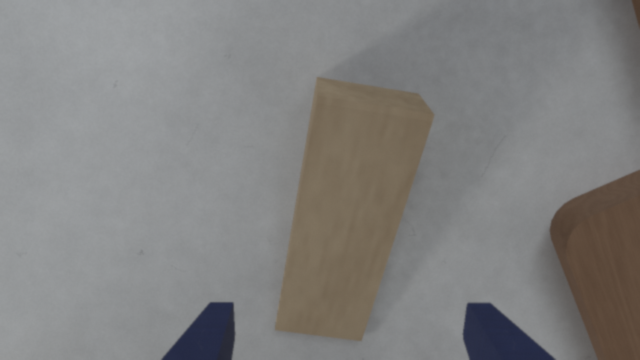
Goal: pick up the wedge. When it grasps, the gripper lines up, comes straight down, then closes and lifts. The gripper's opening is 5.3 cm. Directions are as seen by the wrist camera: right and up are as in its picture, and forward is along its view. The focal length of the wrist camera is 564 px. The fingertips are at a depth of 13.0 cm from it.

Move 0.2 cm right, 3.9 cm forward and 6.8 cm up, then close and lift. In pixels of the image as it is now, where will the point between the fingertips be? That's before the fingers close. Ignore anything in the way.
[350, 59]

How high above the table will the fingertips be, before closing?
0.6 cm

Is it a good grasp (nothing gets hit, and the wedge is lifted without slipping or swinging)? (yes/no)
no

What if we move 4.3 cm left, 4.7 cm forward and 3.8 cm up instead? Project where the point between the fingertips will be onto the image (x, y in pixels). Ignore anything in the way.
[206, 159]
